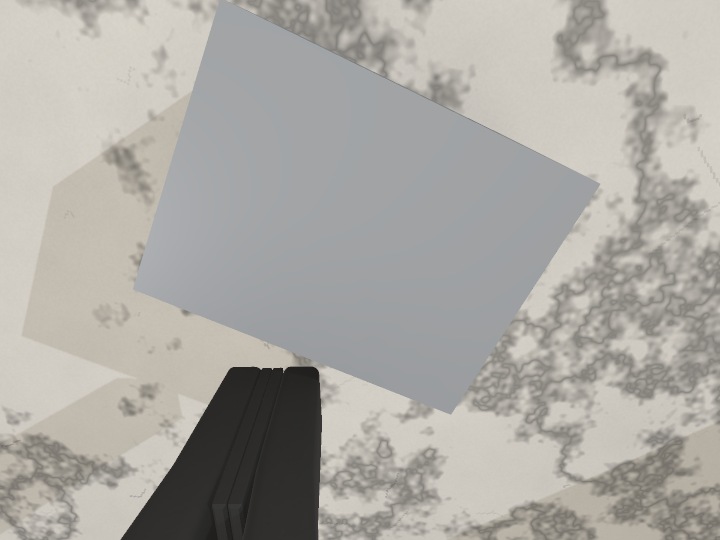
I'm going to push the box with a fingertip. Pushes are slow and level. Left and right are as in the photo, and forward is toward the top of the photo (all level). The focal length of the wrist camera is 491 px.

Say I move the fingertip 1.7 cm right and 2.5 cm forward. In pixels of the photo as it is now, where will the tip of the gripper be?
(346, 302)

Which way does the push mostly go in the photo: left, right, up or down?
up

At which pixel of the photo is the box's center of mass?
(358, 200)

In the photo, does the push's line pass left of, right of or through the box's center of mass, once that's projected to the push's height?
Right of it

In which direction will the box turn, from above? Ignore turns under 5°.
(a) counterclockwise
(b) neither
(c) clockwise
a

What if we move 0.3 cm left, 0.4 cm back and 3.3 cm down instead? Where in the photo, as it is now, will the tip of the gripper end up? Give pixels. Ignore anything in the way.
(288, 339)

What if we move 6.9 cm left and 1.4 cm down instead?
(22, 360)

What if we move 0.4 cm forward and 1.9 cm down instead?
(287, 342)
